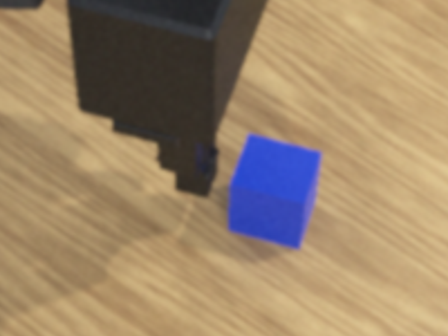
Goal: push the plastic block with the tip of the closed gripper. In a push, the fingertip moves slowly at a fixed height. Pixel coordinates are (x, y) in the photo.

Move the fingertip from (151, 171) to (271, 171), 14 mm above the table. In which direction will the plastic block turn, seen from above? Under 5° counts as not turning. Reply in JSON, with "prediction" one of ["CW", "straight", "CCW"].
{"prediction": "CW"}
